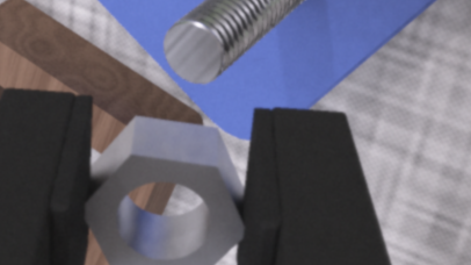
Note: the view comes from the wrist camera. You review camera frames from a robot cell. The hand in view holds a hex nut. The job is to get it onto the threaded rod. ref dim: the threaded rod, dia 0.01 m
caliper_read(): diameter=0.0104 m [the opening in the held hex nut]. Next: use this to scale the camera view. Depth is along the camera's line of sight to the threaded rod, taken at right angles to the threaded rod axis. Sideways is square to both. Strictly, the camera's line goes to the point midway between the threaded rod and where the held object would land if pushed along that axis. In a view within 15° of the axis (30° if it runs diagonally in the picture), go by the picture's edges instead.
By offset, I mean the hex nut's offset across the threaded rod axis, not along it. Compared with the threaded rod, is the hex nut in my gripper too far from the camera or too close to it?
It's too close to the camera.
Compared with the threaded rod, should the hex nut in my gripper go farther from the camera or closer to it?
It should go farther from the camera.
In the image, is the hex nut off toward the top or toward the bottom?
Bottom
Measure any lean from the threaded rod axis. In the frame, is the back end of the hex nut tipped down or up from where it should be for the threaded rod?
down
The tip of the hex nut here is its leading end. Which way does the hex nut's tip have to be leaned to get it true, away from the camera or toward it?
Toward
